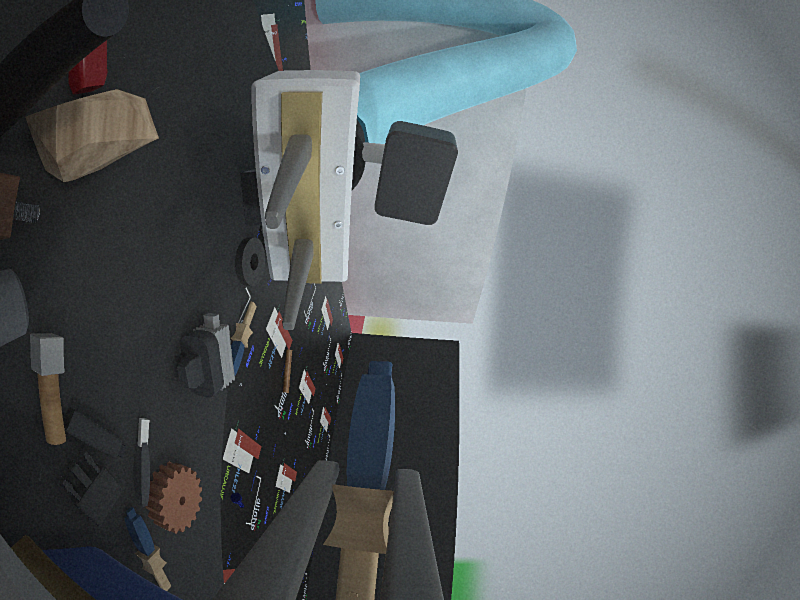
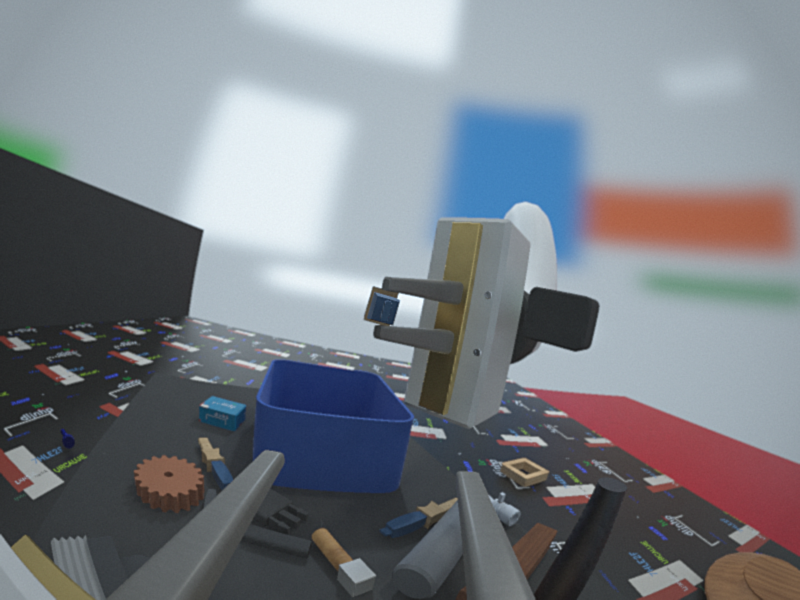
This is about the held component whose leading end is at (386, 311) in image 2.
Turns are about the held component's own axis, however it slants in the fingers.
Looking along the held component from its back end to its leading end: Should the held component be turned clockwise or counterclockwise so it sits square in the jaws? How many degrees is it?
5 degrees clockwise
